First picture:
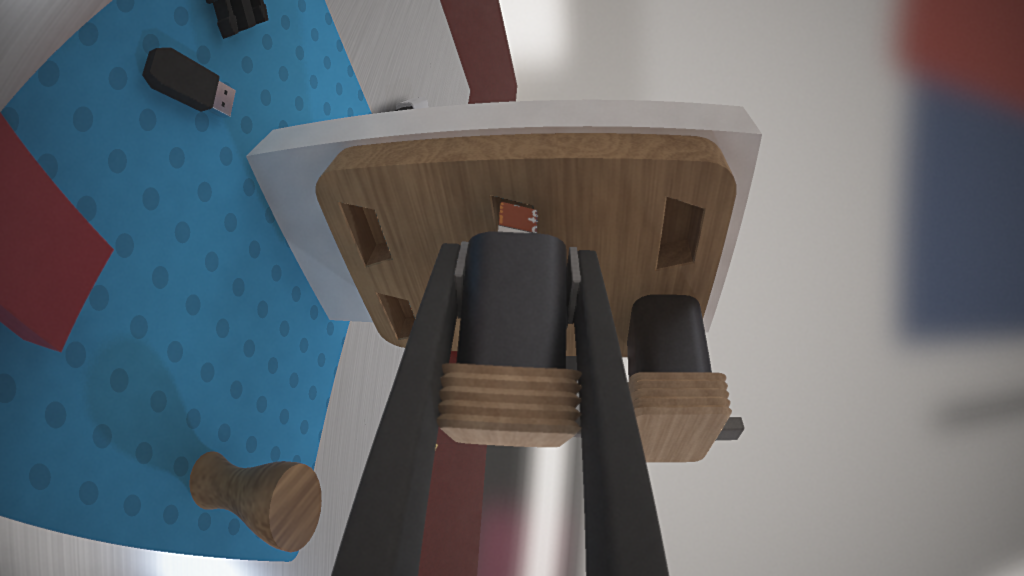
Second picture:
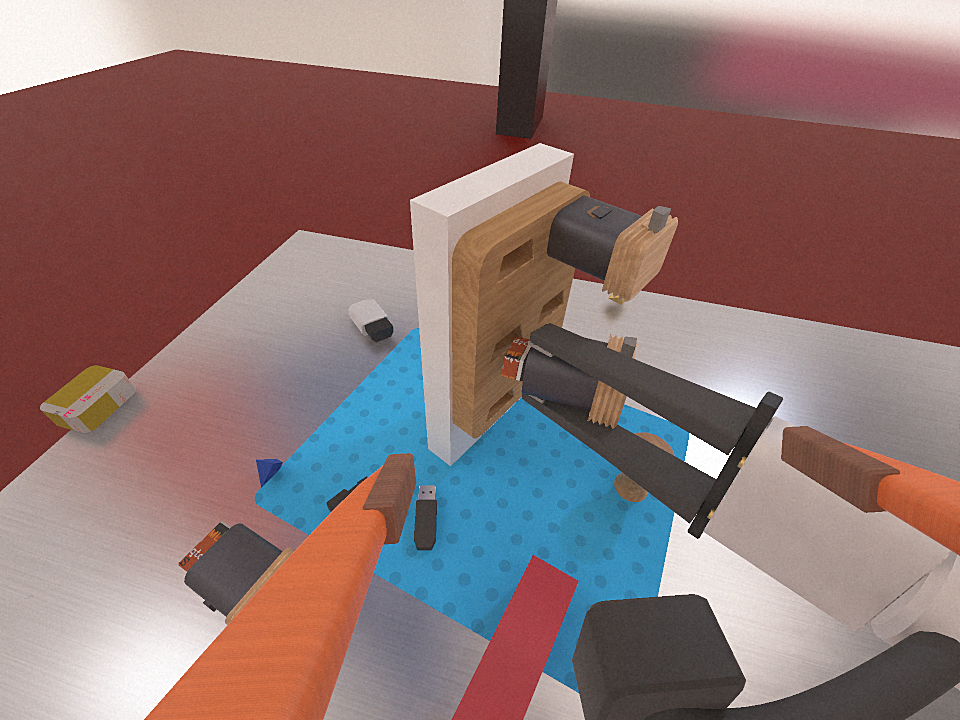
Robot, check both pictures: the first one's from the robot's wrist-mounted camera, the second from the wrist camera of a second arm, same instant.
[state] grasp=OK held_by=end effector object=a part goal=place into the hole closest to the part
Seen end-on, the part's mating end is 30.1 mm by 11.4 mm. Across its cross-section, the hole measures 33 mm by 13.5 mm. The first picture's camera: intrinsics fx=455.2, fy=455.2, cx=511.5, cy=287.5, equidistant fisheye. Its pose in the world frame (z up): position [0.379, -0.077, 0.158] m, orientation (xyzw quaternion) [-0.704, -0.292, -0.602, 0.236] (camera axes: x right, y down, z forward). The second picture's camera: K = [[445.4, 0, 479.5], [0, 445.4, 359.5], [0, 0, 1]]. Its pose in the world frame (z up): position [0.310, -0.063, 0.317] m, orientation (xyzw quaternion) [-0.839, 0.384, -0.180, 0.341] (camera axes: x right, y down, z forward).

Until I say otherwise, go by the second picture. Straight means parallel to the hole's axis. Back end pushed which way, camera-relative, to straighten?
Toward the camera.
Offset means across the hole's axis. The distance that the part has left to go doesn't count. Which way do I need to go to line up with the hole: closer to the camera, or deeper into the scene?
Deeper into the scene.
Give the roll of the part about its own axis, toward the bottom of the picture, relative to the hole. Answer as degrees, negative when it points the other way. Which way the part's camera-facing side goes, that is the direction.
-8.3
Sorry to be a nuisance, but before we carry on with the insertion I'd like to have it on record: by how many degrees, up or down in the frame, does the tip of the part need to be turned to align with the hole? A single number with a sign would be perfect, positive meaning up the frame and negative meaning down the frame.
+15.6°
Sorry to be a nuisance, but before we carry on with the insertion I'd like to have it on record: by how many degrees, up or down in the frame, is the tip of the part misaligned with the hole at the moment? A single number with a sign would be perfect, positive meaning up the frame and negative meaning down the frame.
-15.6°
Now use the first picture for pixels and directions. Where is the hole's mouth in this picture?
(515, 234)
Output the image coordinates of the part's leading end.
(518, 227)
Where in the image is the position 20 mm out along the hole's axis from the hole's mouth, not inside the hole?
(508, 273)
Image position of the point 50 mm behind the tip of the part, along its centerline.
(510, 377)
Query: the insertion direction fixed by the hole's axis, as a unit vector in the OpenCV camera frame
[0.13, -0.72, 0.69]
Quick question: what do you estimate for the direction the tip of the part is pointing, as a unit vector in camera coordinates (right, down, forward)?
[0.05, -0.91, 0.42]
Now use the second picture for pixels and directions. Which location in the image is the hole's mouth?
(507, 342)
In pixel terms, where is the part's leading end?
(509, 353)
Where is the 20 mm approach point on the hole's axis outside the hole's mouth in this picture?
(534, 358)
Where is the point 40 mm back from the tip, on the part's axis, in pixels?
(576, 370)
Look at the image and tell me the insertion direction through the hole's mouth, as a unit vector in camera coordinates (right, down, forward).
[-0.77, -0.47, 0.43]
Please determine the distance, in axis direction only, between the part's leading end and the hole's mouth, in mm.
8 mm
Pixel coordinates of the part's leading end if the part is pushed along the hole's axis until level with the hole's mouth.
(498, 347)
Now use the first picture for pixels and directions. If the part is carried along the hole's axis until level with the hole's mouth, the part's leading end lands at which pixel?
(521, 212)
